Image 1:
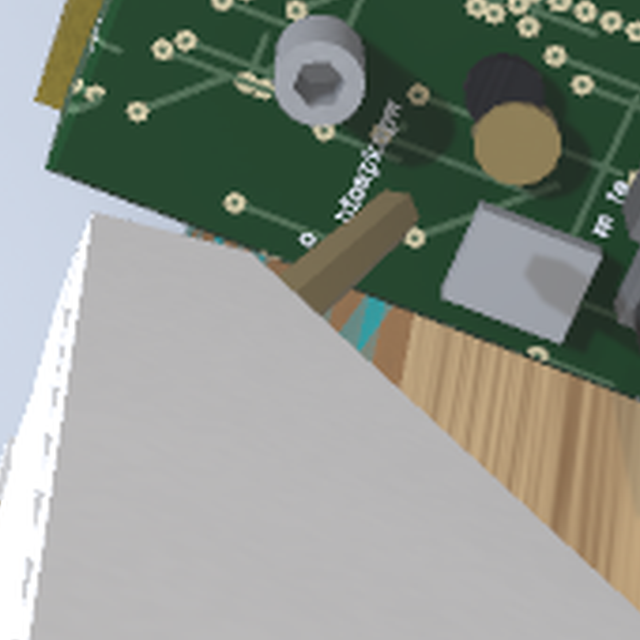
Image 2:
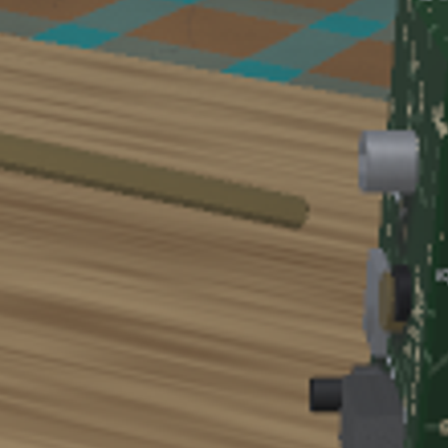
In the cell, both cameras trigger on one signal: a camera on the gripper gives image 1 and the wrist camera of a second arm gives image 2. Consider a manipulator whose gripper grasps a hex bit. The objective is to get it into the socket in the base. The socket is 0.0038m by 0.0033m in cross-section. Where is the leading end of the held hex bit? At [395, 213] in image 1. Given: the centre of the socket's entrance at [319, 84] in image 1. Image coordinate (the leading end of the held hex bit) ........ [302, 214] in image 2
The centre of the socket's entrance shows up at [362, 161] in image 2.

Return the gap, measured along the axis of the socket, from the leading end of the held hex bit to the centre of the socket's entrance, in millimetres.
5.1 mm
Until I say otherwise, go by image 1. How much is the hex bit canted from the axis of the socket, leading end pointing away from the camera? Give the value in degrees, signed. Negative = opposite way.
17.7
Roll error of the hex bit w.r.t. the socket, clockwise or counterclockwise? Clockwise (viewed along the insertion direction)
Clockwise
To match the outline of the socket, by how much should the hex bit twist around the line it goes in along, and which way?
Anticlockwise, 13.1°.
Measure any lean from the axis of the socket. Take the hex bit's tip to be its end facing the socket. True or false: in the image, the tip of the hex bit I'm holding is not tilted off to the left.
True
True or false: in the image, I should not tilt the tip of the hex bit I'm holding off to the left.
False
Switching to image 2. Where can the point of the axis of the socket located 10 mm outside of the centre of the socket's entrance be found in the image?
[263, 160]
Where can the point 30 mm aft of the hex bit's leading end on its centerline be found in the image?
[26, 156]
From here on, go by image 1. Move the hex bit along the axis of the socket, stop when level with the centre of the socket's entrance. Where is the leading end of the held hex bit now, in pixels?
[394, 181]
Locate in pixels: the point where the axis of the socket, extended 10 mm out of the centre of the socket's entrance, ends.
[317, 144]
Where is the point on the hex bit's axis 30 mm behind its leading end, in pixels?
[309, 289]
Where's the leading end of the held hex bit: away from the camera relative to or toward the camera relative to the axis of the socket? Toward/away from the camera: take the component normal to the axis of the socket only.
Away
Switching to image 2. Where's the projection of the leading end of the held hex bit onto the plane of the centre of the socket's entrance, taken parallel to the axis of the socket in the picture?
[351, 214]
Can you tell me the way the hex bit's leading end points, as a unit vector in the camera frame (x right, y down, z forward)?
[0.85, 0.25, 0.46]
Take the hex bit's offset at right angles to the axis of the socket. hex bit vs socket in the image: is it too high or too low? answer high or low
low
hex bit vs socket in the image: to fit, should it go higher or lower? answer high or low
high
